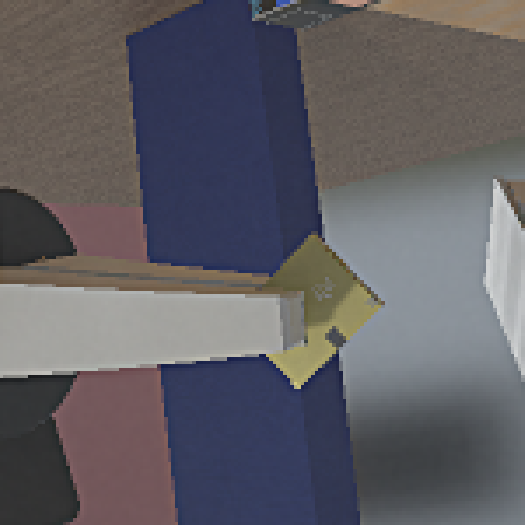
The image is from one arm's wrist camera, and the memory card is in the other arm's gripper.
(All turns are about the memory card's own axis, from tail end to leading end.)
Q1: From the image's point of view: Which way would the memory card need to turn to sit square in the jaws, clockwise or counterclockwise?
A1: Clockwise
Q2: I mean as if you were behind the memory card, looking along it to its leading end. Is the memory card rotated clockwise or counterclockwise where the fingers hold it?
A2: Clockwise
